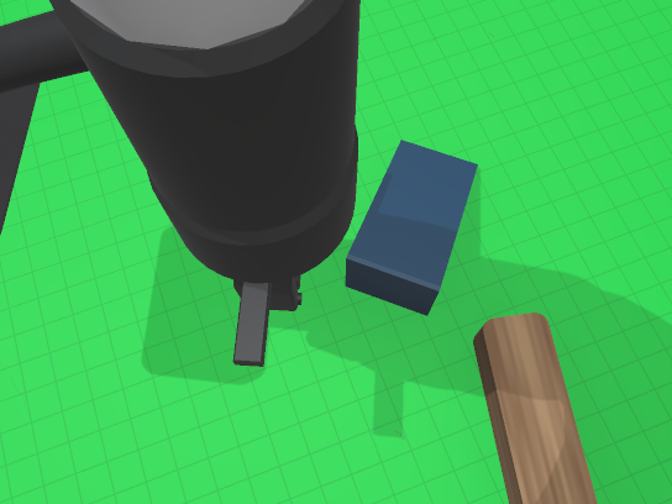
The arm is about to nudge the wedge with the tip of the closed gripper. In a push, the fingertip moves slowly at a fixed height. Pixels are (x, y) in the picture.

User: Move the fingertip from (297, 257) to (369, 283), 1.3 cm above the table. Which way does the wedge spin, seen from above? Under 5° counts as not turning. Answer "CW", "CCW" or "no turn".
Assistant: CCW
